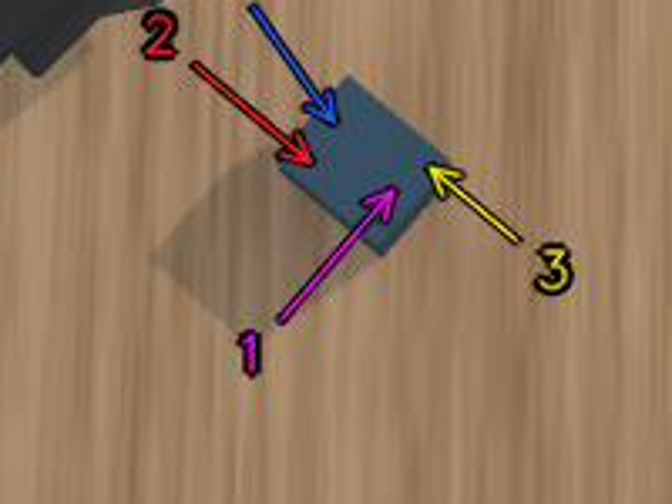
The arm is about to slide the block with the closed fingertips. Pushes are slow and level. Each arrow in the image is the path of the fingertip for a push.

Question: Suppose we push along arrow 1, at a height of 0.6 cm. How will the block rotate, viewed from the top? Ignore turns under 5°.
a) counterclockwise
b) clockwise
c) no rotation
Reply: a
